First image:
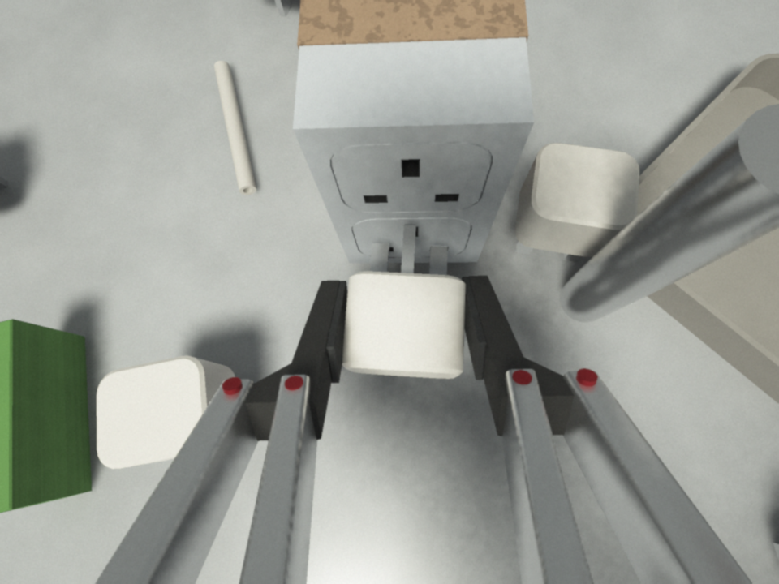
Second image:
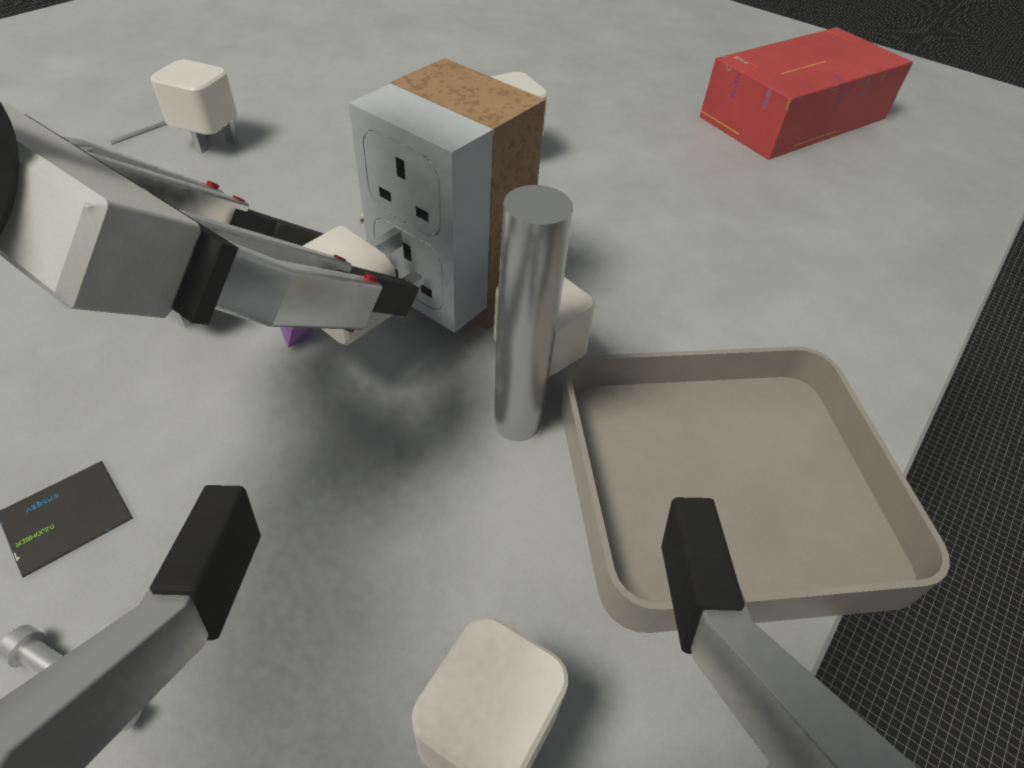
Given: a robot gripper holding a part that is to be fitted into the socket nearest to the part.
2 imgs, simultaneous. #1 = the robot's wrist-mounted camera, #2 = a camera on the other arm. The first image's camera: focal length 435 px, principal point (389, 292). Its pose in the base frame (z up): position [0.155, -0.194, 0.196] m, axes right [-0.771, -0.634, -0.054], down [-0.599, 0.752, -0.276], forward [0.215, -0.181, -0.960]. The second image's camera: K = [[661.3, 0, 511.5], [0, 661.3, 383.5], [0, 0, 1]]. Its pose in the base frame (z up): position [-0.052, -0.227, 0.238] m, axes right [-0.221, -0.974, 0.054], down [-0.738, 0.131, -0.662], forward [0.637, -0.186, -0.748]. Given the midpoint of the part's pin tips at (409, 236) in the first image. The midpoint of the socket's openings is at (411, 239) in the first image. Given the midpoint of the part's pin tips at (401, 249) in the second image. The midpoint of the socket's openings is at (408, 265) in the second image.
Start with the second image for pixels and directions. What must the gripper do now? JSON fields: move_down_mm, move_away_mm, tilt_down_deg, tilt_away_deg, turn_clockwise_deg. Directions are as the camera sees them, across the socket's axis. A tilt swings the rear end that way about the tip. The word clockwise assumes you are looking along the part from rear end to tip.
{"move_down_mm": 7.6, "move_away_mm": 7.1, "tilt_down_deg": 1, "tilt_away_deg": -4, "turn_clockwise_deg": -1}
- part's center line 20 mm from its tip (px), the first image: (406, 290)
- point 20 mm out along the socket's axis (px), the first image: (411, 290)
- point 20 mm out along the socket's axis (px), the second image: (376, 285)
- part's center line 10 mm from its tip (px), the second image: (384, 259)
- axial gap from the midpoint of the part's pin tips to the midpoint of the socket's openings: 3.0 mm
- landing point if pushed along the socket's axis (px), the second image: (405, 246)
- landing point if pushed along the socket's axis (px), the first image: (409, 228)
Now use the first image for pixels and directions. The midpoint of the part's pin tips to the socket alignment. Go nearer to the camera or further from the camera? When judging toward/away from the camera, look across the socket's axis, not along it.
further
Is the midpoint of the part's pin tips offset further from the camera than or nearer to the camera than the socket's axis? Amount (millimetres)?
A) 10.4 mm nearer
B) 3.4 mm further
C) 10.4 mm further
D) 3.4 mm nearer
A
